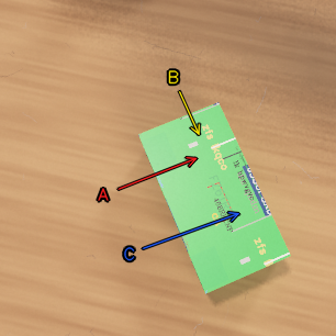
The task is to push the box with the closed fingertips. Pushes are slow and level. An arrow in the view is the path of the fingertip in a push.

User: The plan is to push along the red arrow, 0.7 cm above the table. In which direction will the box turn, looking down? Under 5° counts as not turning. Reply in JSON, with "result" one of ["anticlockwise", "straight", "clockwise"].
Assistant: {"result": "clockwise"}
